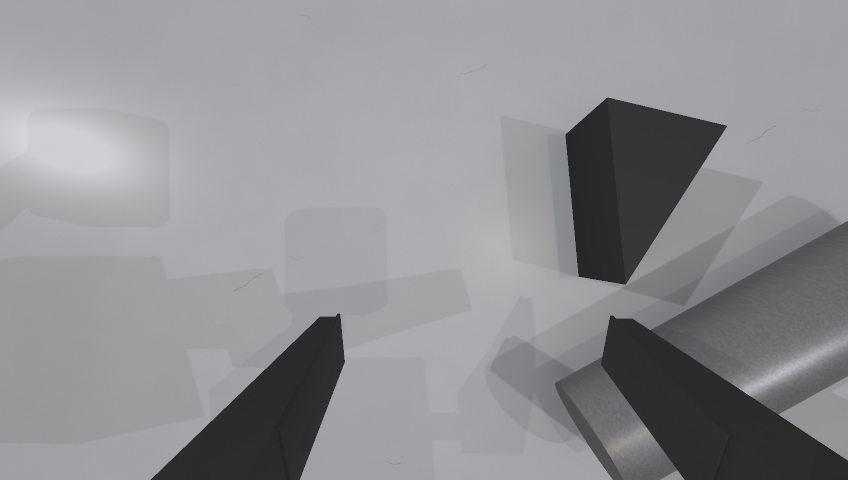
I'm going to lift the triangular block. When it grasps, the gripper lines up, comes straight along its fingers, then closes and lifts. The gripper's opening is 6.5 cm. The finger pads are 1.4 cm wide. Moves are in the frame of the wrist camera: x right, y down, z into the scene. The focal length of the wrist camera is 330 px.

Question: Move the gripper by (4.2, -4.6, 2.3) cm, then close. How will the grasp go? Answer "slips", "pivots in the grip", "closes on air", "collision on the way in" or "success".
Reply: success

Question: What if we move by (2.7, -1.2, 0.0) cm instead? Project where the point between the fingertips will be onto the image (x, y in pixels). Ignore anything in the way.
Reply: (580, 292)

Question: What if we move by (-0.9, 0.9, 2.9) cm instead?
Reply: (432, 340)

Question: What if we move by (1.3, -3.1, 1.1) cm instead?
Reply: (512, 217)
